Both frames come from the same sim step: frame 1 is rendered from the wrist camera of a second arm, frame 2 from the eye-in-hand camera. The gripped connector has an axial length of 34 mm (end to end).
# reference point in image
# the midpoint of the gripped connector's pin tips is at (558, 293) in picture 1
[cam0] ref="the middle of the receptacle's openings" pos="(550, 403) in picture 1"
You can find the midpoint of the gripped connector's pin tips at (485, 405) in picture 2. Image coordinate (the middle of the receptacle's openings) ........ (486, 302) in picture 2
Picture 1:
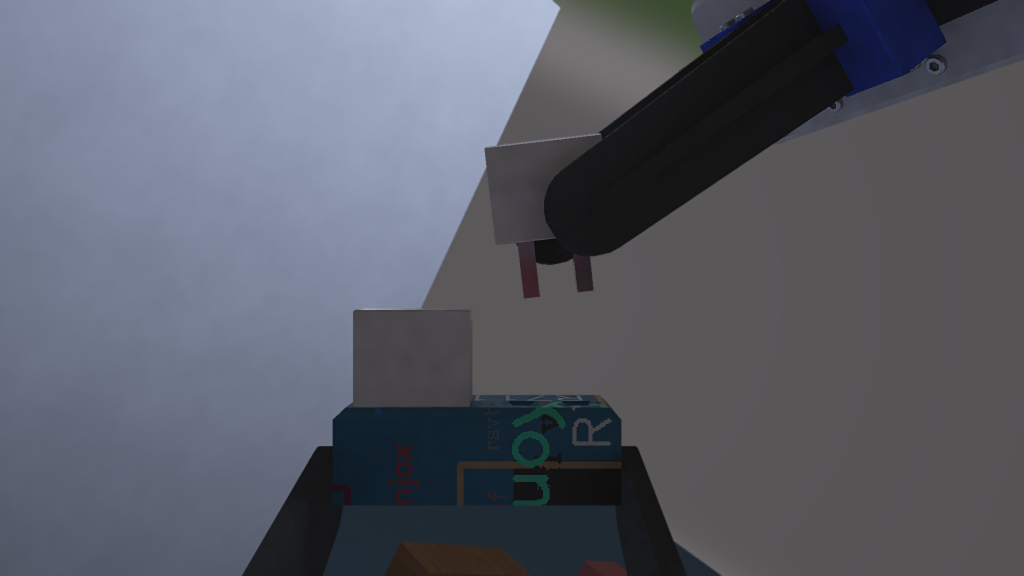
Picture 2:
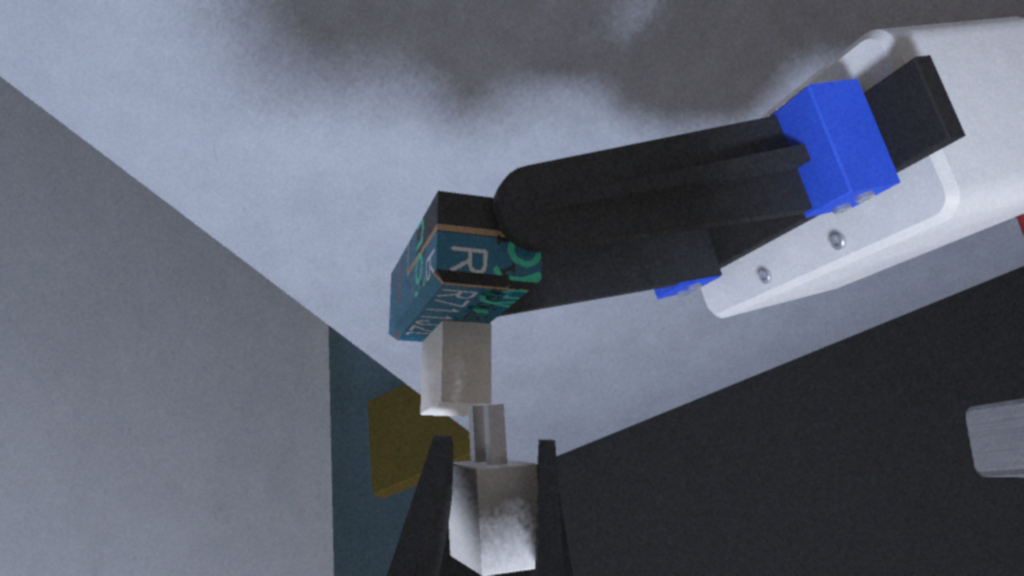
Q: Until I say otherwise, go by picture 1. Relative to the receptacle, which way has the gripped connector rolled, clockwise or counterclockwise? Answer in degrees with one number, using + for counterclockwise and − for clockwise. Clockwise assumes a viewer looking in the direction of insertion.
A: -1
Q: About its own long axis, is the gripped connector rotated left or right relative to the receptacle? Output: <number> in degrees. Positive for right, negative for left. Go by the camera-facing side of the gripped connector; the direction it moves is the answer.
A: -1
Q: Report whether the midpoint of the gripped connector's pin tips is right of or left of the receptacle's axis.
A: Right
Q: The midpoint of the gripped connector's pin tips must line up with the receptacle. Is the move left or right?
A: Left
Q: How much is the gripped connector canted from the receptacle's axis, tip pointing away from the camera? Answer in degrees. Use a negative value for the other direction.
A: 6
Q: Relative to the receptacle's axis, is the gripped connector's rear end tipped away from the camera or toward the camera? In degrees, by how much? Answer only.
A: 6° toward
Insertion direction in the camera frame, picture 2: [-0.01, -0.96, 0.29]
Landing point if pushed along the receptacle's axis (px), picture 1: (558, 402)
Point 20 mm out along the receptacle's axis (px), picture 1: (550, 313)
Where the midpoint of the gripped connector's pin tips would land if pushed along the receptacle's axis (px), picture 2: (485, 300)
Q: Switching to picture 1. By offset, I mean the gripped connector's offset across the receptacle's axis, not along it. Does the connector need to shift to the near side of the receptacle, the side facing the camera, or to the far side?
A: near
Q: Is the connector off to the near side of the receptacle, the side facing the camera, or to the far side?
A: far
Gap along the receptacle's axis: 24.5 mm
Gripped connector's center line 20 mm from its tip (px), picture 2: (490, 497)
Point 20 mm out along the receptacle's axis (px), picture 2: (486, 387)
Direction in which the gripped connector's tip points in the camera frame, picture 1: [0.12, 0.99, 0.09]
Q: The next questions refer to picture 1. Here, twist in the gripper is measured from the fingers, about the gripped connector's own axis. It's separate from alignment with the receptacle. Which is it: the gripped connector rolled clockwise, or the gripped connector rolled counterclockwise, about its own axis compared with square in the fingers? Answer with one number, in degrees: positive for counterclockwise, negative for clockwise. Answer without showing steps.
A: -20
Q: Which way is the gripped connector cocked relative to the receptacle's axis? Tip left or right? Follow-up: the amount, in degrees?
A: 6° right
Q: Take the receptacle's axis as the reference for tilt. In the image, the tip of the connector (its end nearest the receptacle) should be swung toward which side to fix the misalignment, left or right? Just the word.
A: left
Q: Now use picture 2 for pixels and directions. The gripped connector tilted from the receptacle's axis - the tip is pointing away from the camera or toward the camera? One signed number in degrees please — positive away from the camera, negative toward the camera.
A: -8
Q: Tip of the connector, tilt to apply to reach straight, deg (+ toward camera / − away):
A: -8°
